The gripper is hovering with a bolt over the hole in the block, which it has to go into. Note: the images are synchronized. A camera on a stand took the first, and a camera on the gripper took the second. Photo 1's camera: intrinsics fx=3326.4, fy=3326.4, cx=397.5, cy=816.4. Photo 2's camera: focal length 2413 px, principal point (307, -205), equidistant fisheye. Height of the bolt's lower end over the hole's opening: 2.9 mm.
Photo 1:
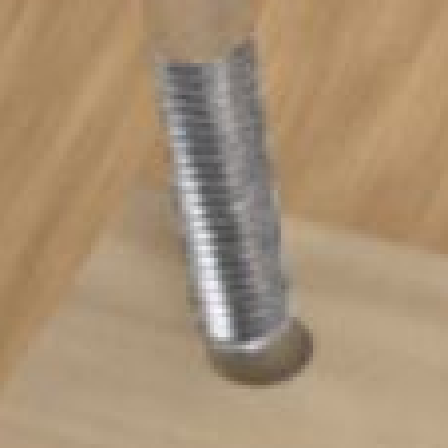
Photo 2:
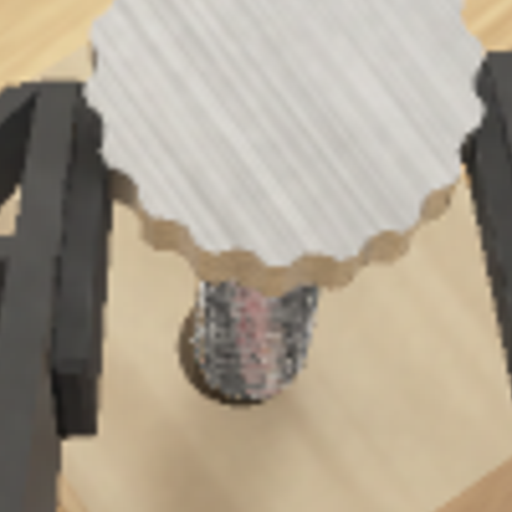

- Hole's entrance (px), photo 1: (260, 347)
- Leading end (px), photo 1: (244, 319)
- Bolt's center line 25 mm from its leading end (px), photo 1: (205, 76)
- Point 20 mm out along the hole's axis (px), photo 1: (247, 158)
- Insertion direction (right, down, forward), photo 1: [0.02, 0.61, 0.79]
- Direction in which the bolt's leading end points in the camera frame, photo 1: [0.08, 0.60, 0.79]
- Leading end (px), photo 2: (250, 346)
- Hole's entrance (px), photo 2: (240, 346)
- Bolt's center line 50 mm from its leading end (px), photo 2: (281, 109)
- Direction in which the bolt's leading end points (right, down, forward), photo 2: [-0.05, 0.45, 0.89]
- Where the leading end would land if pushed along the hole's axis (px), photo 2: (251, 357)
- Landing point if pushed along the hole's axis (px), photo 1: (246, 345)
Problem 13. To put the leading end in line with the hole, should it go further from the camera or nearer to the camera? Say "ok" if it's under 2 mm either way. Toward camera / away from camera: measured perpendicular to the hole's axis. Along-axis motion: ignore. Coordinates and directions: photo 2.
ok
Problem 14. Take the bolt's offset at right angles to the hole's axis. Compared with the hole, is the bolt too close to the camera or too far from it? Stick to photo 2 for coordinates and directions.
Too close
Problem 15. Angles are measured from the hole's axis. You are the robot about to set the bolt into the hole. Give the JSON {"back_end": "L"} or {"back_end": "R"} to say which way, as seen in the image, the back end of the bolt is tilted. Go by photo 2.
{"back_end": "R"}
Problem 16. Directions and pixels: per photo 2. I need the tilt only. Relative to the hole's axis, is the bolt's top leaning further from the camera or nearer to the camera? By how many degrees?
Nearer, 2°
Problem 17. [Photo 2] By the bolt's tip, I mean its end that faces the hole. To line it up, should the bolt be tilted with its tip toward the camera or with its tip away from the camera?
Tilt it 2° with its tip toward the camera.
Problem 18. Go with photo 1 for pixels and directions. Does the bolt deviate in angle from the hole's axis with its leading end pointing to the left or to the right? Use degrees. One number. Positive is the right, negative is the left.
+4
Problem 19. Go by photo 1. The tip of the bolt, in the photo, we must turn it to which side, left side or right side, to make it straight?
left
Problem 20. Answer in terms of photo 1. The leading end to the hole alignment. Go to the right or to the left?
Right
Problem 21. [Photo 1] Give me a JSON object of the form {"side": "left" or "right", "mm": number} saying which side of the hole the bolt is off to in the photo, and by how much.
{"side": "left", "mm": 1.1}
